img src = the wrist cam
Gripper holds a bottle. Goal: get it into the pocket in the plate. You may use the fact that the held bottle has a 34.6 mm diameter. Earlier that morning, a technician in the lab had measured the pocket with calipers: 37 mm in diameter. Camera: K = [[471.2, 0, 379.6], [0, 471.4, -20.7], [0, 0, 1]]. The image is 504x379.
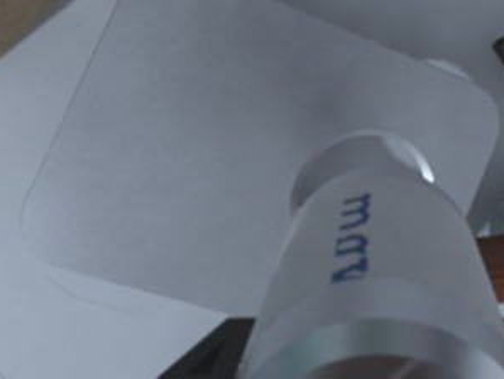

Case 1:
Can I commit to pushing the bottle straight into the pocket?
No. Swing the bottle's back end 11 degrees right and 5 degrees away from the camera, pivoting on its leading end. Move the bottle 12.8 mm away from the camera. Then slide it straight in.
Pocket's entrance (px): (364, 202)
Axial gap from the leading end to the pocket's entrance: 44.3 mm
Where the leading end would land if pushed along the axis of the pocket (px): (347, 161)
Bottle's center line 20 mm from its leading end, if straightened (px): (408, 338)
